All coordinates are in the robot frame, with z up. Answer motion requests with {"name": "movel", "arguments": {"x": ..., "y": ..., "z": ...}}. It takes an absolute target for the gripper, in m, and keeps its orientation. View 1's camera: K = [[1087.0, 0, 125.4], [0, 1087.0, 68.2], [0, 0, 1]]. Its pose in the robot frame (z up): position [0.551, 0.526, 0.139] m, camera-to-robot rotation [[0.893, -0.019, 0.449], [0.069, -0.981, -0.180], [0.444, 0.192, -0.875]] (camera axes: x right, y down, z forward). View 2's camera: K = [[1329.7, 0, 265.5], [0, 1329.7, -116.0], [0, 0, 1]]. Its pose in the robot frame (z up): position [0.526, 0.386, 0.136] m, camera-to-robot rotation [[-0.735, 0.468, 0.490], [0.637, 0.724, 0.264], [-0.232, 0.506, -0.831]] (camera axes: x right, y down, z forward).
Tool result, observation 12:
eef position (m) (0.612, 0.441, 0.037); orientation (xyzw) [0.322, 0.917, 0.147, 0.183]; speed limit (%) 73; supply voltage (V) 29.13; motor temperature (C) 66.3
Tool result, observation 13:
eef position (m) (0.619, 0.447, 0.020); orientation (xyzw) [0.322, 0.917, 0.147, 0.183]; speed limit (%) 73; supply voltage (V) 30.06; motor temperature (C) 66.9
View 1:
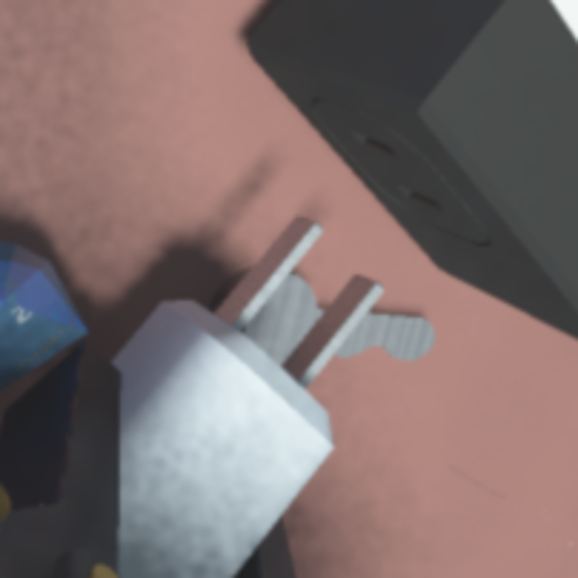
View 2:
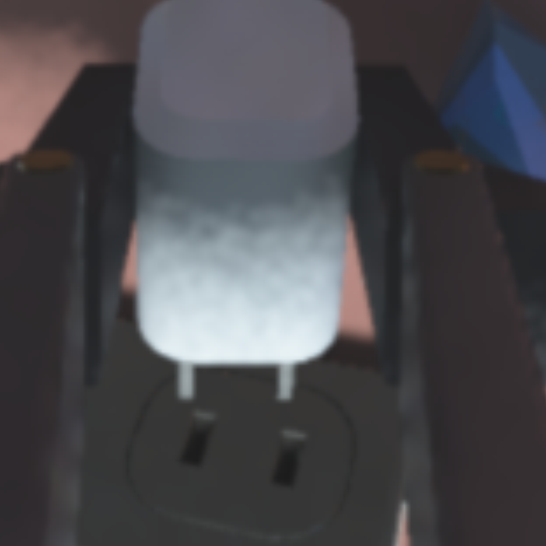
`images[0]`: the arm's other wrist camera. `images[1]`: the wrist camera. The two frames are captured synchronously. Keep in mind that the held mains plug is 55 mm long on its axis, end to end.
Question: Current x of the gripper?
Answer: 0.619 m
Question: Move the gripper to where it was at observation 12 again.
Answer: {"name": "movel", "arguments": {"x": 0.612, "y": 0.441, "z": 0.037}}
